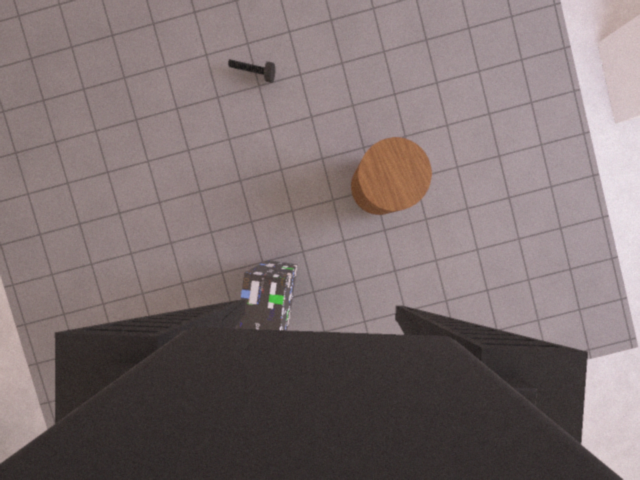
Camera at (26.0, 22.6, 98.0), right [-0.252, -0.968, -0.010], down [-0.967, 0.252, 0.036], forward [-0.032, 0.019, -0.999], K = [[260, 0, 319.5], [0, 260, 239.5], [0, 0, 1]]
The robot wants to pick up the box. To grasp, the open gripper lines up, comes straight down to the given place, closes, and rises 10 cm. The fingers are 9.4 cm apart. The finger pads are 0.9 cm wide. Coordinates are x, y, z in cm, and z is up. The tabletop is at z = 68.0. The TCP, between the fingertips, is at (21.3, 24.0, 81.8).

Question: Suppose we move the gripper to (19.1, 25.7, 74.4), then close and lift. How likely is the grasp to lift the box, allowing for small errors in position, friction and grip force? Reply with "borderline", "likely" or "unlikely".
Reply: unlikely

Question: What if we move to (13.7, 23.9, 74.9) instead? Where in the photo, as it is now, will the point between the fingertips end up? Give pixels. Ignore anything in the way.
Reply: (342, 367)

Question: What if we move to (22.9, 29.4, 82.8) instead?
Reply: (224, 311)

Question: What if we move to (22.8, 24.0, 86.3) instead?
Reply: (310, 308)

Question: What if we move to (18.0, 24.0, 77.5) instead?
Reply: (331, 332)
